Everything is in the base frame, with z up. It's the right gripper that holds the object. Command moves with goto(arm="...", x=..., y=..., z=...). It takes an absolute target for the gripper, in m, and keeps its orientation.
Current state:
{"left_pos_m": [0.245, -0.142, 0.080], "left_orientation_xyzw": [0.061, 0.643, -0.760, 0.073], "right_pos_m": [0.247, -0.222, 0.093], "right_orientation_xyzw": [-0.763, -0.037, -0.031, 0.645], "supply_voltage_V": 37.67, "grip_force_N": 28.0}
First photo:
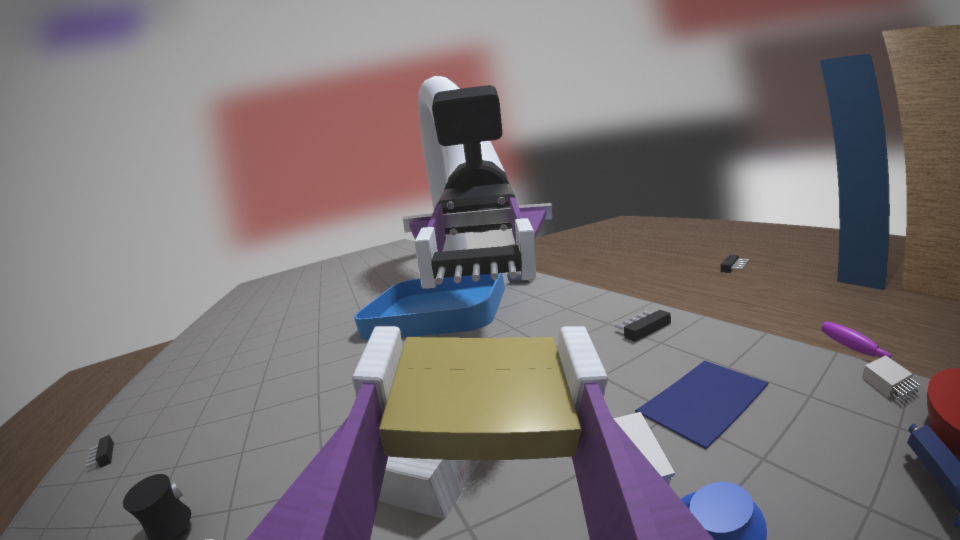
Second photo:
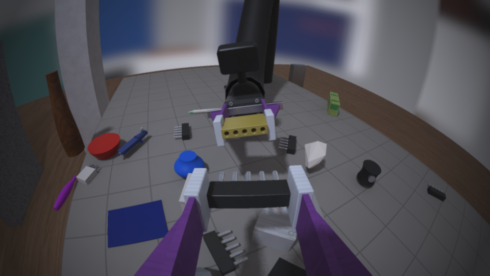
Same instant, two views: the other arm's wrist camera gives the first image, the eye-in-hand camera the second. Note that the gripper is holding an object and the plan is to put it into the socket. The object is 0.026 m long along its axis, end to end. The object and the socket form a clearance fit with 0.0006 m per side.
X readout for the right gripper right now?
0.247 m
